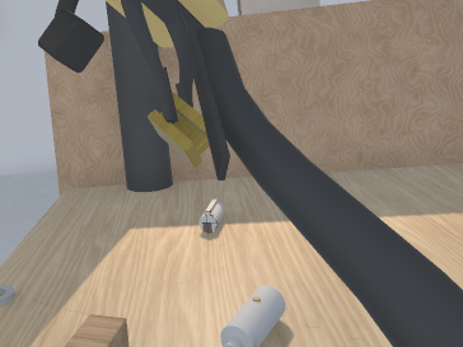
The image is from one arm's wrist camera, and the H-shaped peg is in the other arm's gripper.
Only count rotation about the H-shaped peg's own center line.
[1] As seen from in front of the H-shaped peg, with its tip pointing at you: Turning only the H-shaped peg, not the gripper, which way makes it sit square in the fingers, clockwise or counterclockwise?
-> counterclockwise
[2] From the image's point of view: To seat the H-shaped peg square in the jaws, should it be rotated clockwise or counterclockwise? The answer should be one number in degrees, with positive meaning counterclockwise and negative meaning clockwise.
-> +16
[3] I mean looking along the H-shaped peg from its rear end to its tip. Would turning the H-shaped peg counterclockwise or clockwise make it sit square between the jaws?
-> clockwise
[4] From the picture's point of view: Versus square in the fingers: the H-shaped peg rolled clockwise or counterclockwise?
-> clockwise
